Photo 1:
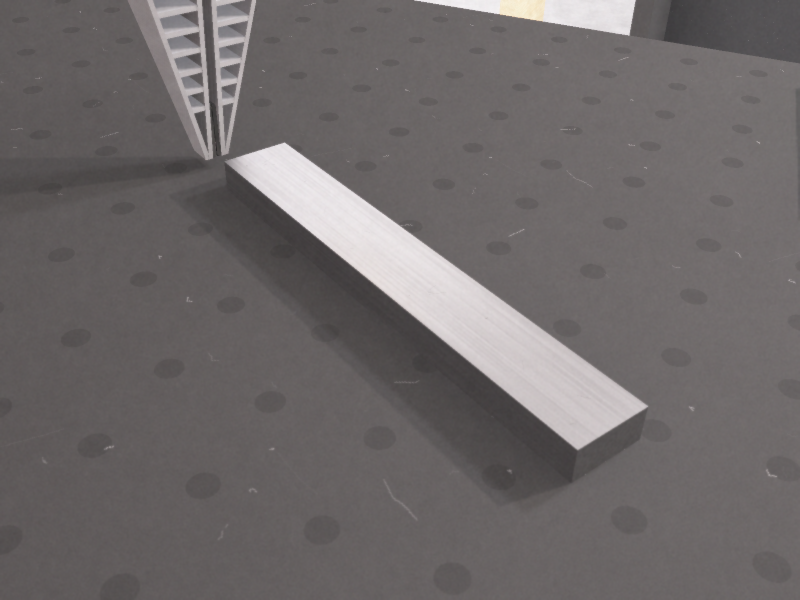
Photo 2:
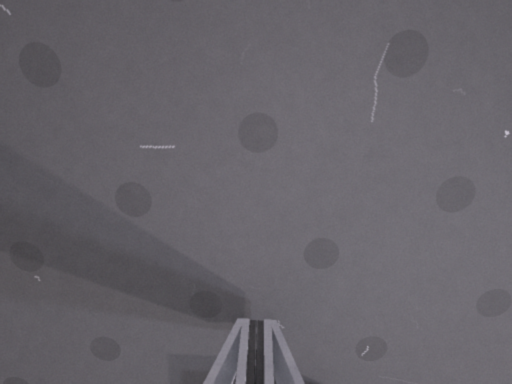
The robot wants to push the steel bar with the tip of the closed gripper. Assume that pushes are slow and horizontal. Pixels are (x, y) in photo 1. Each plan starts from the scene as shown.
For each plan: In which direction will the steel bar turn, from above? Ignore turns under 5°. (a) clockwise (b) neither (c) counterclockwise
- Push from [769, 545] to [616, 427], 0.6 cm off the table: b
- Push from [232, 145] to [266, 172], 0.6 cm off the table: b
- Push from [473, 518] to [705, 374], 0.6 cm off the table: c
